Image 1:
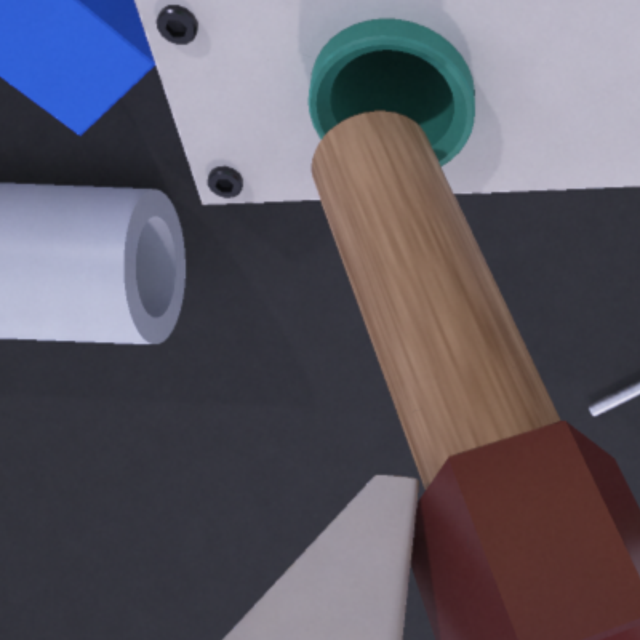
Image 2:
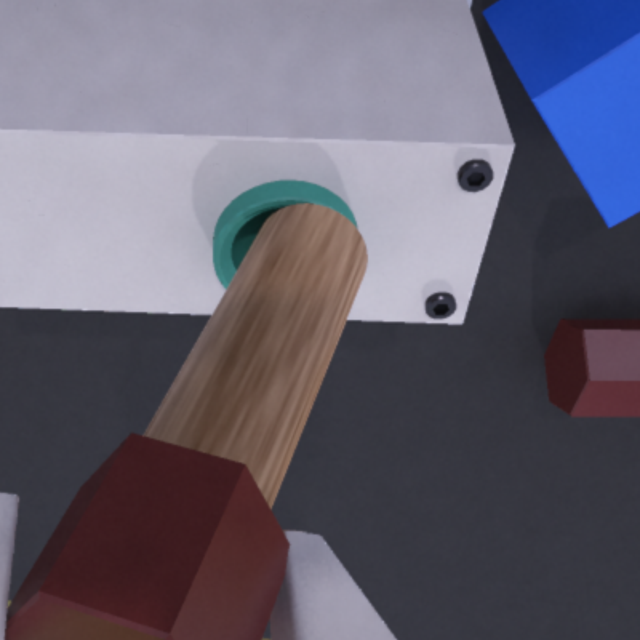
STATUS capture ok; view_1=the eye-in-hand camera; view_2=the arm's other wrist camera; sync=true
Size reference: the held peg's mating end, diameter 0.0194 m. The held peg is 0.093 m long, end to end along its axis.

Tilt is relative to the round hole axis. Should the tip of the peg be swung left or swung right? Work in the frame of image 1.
It should be swung right.
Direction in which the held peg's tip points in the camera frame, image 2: [0.35, -0.62, 0.70]
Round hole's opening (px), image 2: [286, 259]
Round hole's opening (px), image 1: [392, 112]

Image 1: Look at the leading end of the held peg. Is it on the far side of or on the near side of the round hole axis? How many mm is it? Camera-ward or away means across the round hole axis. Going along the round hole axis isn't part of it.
6 mm to the far side

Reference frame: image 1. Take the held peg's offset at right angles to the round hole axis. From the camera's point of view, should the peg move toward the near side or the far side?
Toward the near side.
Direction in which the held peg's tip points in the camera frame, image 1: [-0.37, -0.76, 0.54]
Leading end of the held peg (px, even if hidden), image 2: [314, 248]

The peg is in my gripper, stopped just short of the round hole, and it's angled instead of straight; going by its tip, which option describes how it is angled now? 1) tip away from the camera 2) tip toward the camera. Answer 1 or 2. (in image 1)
2

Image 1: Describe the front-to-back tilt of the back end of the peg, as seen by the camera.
Leaning away from the camera
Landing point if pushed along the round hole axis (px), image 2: [313, 236]

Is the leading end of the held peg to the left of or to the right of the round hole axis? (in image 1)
Left
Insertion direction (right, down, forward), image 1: [-0.07, -0.75, 0.66]
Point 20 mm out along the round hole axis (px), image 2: [289, 335]
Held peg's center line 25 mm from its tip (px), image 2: [274, 330]
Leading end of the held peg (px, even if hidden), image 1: [368, 154]
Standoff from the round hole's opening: 3 mm
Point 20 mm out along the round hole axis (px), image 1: [386, 190]
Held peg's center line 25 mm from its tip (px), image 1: [413, 261]
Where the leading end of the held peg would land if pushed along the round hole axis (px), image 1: [369, 141]

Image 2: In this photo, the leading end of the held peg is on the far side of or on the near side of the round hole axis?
Near side

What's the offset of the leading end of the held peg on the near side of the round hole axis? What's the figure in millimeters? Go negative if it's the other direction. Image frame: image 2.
5
